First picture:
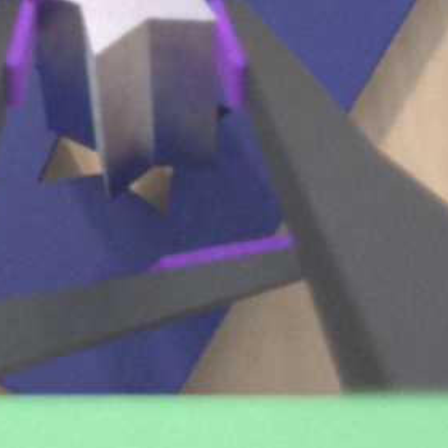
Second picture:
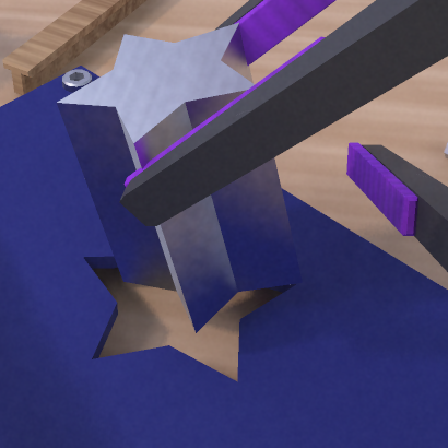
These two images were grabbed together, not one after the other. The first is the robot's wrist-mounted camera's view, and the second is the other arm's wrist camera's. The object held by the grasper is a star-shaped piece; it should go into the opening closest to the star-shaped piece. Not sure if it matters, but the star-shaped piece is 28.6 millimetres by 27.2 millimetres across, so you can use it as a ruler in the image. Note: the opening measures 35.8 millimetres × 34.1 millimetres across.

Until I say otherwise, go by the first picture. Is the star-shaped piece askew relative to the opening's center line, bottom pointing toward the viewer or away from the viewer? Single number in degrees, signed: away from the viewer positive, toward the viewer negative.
-13
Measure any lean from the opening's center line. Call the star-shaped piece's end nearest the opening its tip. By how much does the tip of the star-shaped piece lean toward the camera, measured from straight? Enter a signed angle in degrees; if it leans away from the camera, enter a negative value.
13°
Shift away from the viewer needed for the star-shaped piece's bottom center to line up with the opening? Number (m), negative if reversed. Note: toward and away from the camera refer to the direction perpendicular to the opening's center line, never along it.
0.005
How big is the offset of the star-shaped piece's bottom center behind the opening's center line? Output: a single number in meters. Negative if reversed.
-0.005
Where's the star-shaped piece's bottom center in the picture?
(138, 127)
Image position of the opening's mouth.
(123, 116)
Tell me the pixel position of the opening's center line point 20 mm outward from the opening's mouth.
(119, 63)
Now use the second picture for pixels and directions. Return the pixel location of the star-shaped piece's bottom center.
(215, 260)
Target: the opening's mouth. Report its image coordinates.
(181, 296)
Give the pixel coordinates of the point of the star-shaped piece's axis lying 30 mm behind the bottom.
(170, 107)
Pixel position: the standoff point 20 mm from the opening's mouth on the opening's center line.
(179, 203)
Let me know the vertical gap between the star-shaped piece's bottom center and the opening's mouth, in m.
0.007 m
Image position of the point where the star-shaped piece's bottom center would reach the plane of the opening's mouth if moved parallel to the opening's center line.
(214, 289)
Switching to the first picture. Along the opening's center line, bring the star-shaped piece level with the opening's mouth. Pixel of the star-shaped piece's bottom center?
(139, 143)
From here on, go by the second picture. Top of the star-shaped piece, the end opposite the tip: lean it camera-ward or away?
Camera-ward
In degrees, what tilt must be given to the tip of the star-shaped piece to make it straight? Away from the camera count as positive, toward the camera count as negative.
+2°
